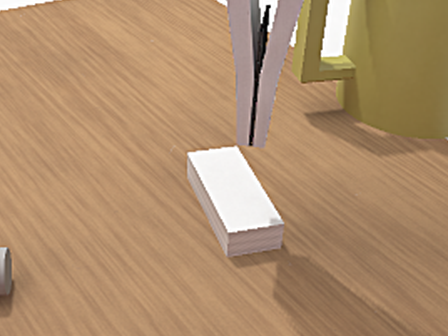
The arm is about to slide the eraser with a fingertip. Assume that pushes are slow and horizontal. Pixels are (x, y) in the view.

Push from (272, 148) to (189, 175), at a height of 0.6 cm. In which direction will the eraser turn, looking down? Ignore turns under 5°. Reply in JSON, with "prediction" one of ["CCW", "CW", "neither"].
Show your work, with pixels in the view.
In the view, it goes mostly left.
The center of mass is at (232, 198).
The push's line passes above the center of mass.
Pushing left, above the center of mass, turns it counterclockwise.
Answer: {"prediction": "CCW"}
